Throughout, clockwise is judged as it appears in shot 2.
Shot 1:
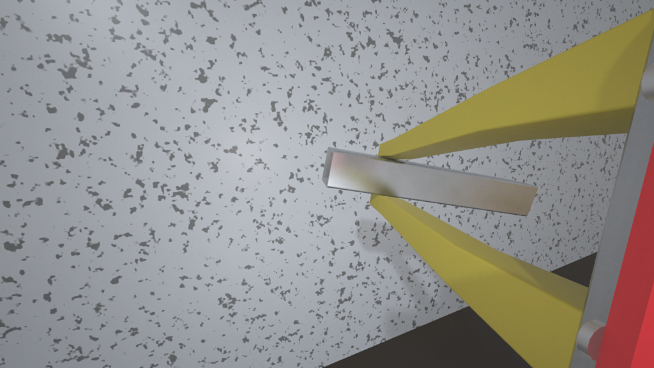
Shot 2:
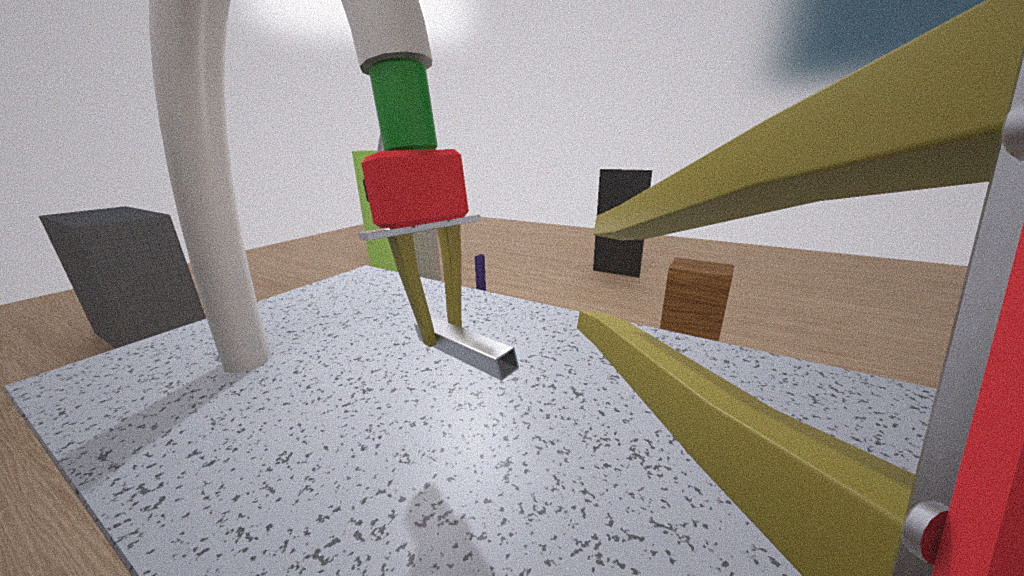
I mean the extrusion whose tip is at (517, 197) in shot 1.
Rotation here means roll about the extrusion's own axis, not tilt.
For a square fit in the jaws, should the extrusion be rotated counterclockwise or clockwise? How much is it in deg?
clockwise, 8 degrees

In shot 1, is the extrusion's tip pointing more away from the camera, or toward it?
away
